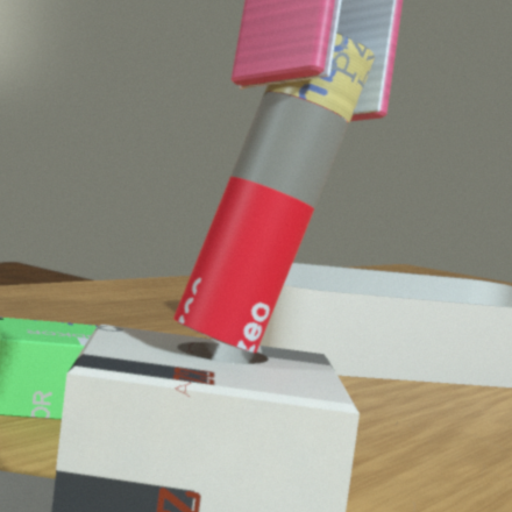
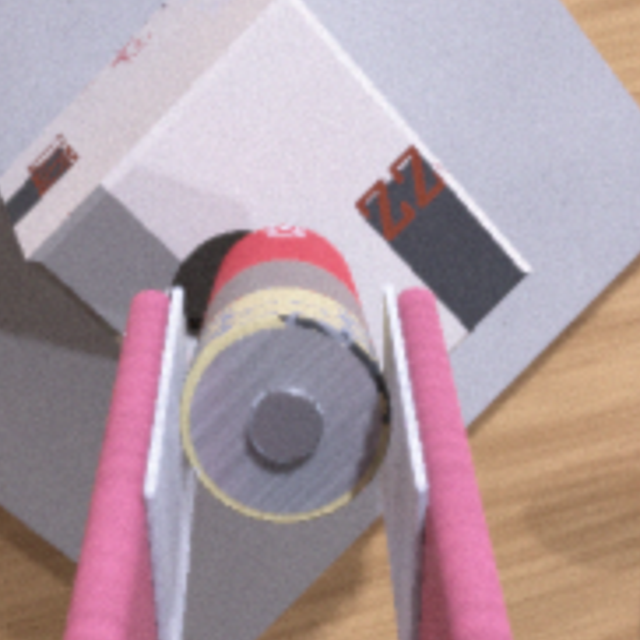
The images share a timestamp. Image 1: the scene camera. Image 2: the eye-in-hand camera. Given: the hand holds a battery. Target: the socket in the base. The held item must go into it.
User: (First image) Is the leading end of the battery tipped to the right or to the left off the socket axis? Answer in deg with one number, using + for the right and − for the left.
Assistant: -15
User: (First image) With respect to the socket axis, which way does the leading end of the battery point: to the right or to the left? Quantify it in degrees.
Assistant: 15° left
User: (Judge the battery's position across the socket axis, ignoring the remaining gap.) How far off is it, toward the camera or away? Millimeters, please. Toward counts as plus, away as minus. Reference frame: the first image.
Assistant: +4.9 mm
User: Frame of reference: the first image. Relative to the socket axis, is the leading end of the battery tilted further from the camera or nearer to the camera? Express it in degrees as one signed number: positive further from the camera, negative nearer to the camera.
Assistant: -7
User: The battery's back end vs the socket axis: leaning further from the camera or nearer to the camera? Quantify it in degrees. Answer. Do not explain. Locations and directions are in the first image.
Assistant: 7° further
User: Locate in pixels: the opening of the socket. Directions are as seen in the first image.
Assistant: (222, 352)
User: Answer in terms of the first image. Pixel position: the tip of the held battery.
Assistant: (214, 336)
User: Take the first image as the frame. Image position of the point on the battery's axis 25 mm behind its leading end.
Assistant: (259, 223)
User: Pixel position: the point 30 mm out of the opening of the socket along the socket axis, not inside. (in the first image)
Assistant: (240, 211)
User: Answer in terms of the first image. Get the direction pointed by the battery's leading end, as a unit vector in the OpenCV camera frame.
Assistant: [-0.37, 0.93, 0.01]
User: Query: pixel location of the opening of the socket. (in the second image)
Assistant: (240, 302)
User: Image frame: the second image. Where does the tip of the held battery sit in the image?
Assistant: (284, 295)
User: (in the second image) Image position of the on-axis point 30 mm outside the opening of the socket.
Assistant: (301, 373)
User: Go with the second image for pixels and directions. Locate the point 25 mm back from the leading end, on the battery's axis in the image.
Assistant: (285, 332)
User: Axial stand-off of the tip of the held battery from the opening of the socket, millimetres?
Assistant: 4.0 mm
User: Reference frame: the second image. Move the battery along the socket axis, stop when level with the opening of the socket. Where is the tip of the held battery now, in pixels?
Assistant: (277, 287)
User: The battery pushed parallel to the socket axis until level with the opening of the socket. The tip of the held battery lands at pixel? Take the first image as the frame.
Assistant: (211, 355)
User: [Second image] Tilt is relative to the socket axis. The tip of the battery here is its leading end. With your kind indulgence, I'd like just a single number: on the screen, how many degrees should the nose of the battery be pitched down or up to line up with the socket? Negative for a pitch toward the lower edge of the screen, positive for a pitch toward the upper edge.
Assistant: +7°
